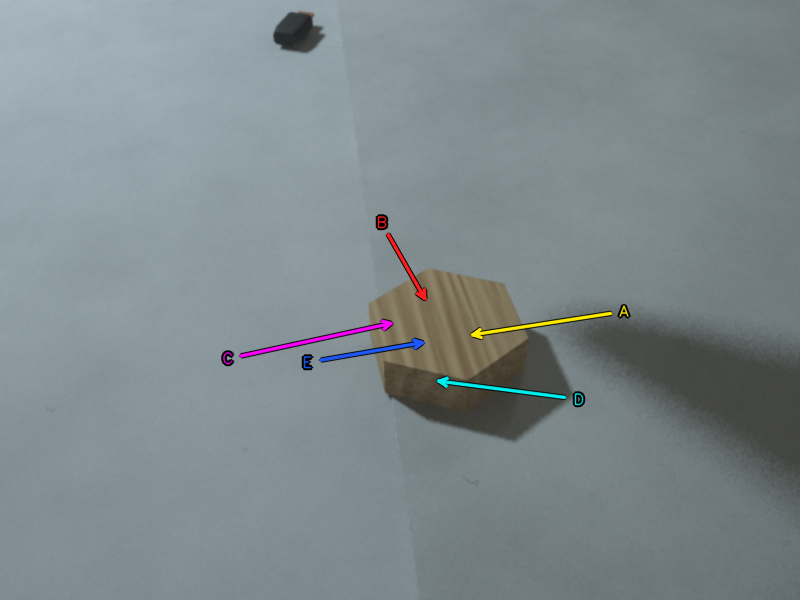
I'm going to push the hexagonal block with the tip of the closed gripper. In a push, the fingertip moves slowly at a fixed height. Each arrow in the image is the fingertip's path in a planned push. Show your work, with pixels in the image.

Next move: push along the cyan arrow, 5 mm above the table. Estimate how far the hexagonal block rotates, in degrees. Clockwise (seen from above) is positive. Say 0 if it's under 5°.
Center of mass: (446, 336)
Path: (564, 397) to (438, 381)
Looking along the push, its line passes 16 mm left of the center of mass.
Pushing on the left turns it clockwise.
Answer: 24
